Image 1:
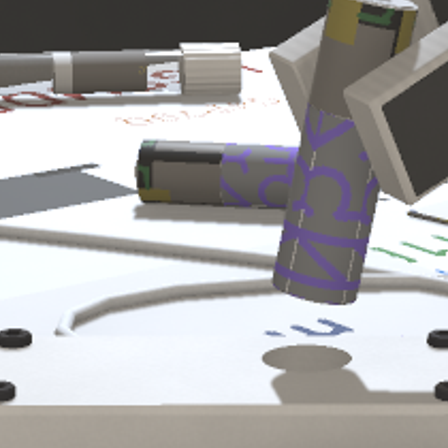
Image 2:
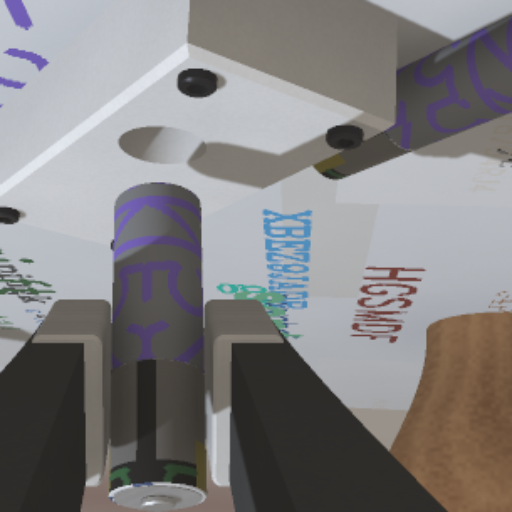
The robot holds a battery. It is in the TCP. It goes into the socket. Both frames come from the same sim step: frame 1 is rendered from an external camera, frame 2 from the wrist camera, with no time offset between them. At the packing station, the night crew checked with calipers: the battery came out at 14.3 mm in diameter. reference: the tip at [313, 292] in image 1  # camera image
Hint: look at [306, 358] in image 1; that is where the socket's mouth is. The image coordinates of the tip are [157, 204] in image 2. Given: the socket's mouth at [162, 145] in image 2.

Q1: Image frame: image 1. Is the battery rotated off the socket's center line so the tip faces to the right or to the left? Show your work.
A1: Tip at [313, 292]
30 mm back along its center line: [350, 117]
If it were straight, that would be at [312, 114]
The difference has a component of 37.4 px to the right
At about 6.19 px/mm, that's 37.4 / 6.19 = 6.0 mm
Its back end leans asin(6.0 / 30) = 12° that way, so its tip points to the left
Answer: left
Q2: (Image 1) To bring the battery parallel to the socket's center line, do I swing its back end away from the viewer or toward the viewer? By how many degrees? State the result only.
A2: 2 degrees toward
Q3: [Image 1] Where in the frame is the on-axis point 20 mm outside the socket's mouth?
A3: [306, 242]
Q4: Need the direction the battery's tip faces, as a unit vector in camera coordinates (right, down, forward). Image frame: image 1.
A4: [-0.23, 0.93, 0.29]
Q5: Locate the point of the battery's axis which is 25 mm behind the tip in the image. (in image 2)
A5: [157, 342]
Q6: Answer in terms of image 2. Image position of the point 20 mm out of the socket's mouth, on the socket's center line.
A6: [153, 258]
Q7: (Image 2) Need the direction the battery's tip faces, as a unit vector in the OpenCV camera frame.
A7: [0.00, -0.91, 0.41]
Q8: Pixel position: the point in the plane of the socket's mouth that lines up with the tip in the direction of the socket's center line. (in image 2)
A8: [162, 142]
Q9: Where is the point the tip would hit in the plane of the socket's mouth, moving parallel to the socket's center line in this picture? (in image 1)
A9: [314, 356]
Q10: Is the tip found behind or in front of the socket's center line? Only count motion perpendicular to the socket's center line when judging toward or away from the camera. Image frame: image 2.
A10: in front
